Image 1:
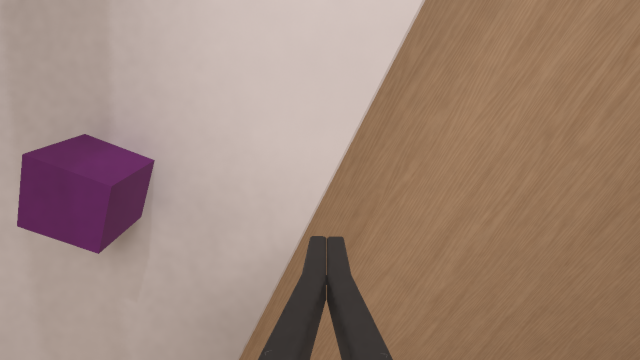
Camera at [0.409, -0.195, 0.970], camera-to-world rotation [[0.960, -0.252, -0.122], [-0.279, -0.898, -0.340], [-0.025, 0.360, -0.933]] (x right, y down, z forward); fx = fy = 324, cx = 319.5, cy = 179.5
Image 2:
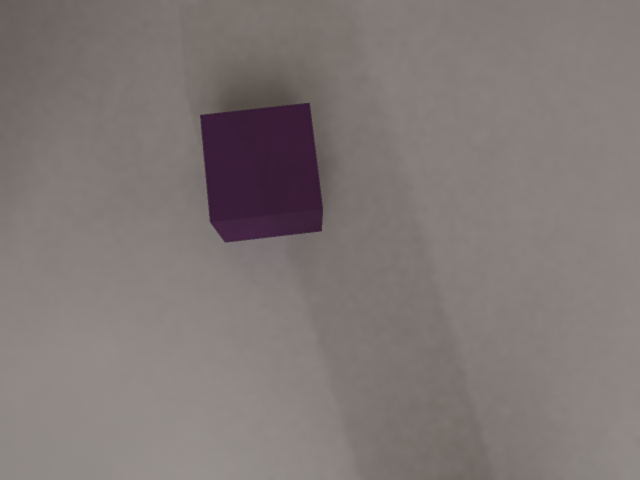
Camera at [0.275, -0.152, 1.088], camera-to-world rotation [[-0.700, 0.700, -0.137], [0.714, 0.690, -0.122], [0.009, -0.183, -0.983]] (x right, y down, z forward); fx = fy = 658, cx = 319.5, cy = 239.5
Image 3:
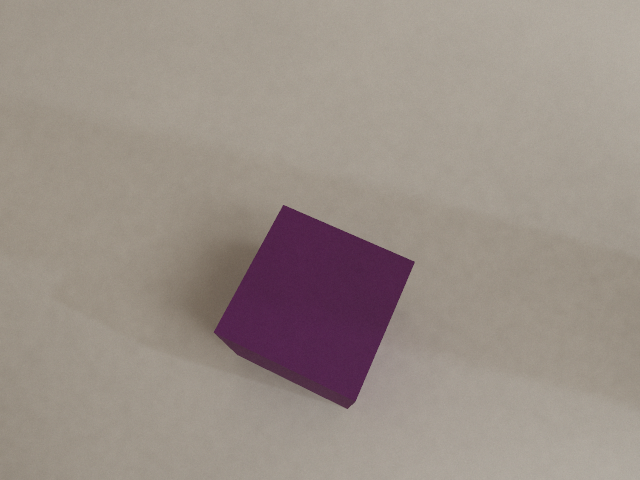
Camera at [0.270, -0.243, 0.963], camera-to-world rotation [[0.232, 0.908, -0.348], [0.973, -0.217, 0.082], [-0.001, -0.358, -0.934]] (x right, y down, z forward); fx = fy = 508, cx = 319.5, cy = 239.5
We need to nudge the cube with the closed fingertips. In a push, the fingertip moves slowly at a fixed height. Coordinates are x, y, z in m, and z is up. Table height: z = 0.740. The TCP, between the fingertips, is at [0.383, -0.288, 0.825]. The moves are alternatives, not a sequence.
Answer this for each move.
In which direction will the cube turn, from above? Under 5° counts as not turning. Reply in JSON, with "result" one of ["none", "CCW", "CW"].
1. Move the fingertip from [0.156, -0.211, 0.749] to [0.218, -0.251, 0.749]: {"result": "CCW"}
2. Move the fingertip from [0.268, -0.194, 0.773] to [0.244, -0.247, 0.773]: {"result": "CW"}
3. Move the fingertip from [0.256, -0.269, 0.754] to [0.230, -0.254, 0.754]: {"result": "CW"}
